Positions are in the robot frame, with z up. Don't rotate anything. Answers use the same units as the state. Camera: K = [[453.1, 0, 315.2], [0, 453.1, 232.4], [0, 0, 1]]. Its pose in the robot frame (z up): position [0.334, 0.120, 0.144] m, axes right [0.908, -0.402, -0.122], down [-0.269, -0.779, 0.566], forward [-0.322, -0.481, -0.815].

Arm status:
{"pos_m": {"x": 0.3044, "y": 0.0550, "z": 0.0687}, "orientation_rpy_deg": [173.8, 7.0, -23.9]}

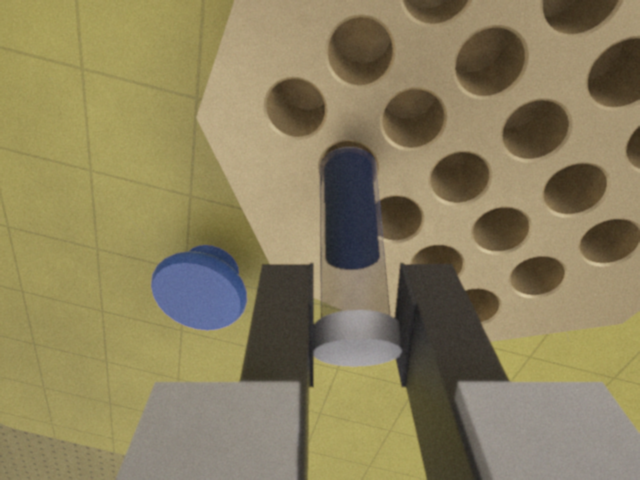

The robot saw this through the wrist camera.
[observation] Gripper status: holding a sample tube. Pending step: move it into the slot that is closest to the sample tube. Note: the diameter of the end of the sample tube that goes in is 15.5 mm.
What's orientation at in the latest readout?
[173.8, 7.0, -23.9]
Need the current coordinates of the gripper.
{"x": 0.3044, "y": 0.0550, "z": 0.0687}
